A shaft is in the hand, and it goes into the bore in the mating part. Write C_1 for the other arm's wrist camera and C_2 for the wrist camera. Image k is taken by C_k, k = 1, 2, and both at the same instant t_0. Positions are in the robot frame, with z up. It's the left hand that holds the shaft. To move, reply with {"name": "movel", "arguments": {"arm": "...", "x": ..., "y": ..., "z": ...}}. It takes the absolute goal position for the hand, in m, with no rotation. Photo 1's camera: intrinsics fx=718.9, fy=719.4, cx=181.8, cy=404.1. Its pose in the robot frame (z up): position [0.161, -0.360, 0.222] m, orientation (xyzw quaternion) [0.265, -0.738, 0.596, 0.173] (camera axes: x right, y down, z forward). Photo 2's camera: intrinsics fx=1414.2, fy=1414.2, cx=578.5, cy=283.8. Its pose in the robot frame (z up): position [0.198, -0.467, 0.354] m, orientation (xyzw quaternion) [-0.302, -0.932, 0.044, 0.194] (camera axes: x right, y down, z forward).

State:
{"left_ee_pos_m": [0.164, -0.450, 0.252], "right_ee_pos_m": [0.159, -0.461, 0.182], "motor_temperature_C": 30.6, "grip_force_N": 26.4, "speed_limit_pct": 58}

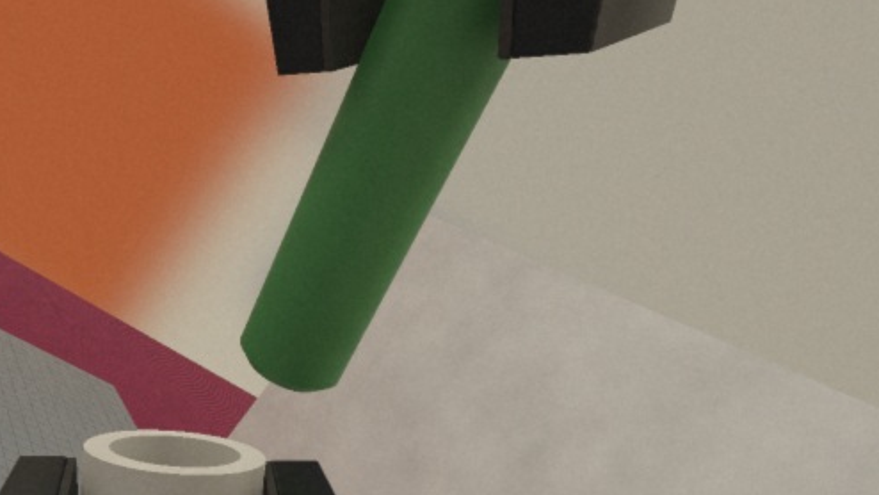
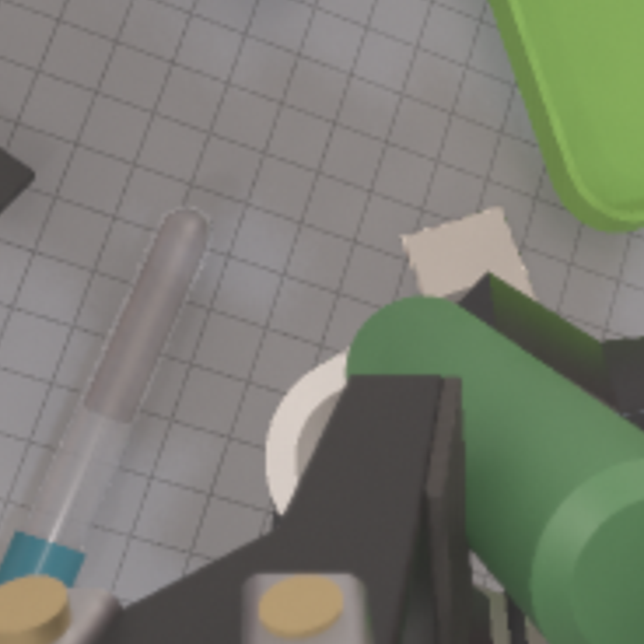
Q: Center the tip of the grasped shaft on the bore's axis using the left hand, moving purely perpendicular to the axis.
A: {"name": "movel", "arguments": {"arm": "left", "x": 0.176, "y": -0.443, "z": 0.245}}

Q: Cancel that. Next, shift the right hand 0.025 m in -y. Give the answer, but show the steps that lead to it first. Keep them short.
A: Now at [0.159, -0.461, 0.182]
Move by [0.000, -0.025, 0.000]
x: 0.159 + 0.000 = 0.159
y: -0.461 - 0.025 = -0.486
z: 0.182 + 0.000 = 0.182
So: {"name": "movel", "arguments": {"arm": "right", "x": 0.159, "y": -0.486, "z": 0.182}}
